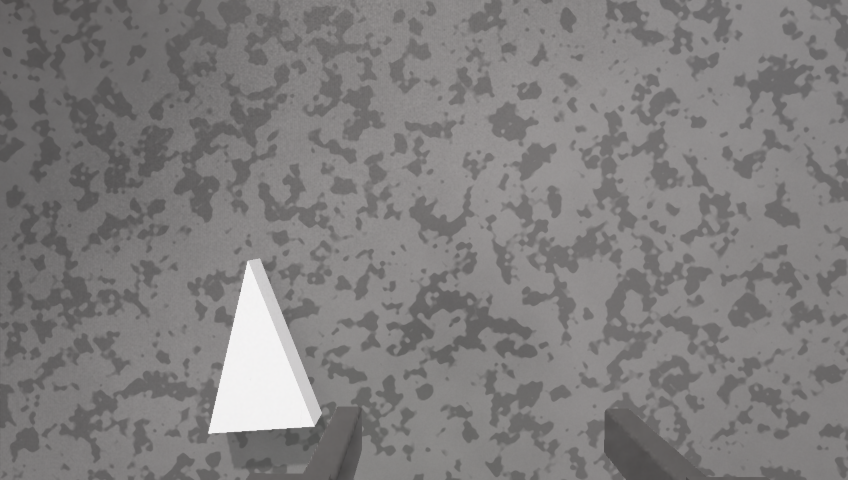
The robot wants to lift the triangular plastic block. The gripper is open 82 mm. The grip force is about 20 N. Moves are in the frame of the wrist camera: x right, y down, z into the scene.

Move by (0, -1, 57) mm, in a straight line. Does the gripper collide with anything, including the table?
Yes.

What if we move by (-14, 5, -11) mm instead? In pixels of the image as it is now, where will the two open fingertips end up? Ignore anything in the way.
(314, 457) and (573, 459)

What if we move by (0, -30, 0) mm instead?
(362, 339) and (602, 341)
